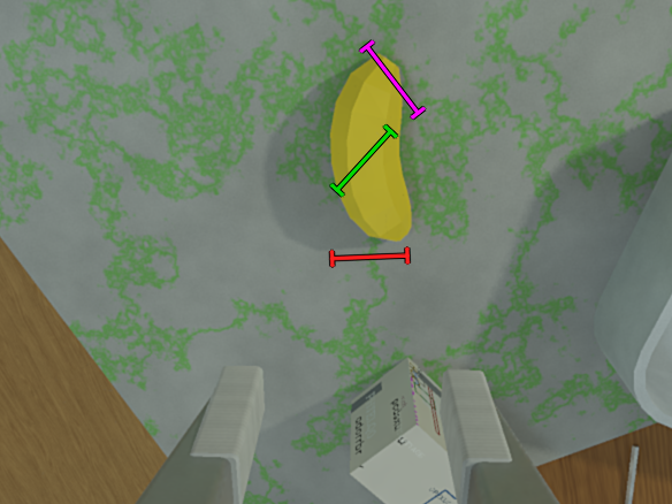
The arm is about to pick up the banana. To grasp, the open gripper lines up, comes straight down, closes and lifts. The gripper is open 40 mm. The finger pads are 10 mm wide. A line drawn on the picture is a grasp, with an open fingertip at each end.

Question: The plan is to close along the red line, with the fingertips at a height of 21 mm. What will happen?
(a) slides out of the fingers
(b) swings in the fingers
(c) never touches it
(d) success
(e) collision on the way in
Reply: c
